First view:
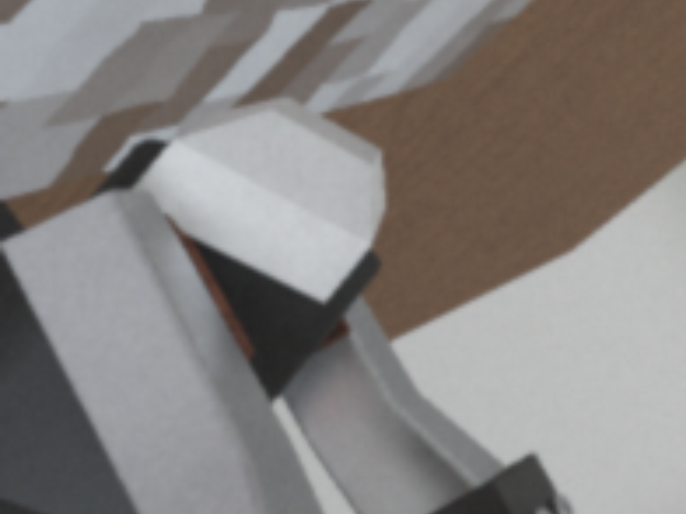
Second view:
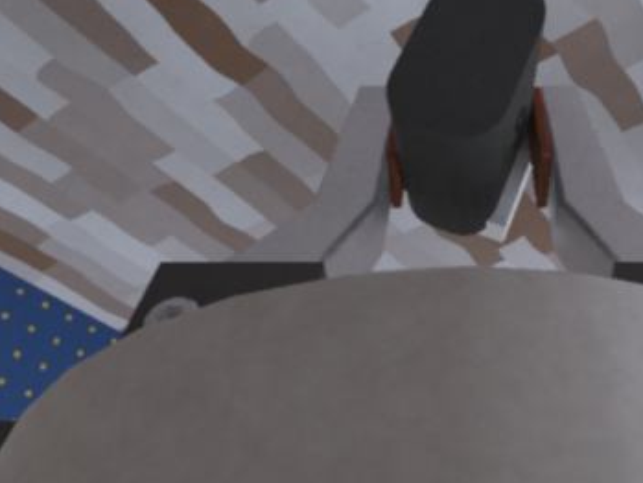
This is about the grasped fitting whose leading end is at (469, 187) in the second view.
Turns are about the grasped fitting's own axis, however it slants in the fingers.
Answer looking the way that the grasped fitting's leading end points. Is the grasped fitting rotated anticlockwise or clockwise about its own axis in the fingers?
clockwise

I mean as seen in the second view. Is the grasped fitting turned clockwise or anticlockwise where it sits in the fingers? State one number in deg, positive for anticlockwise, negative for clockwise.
-21

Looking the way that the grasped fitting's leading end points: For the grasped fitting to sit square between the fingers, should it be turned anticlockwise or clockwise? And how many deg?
anticlockwise, 21 degrees
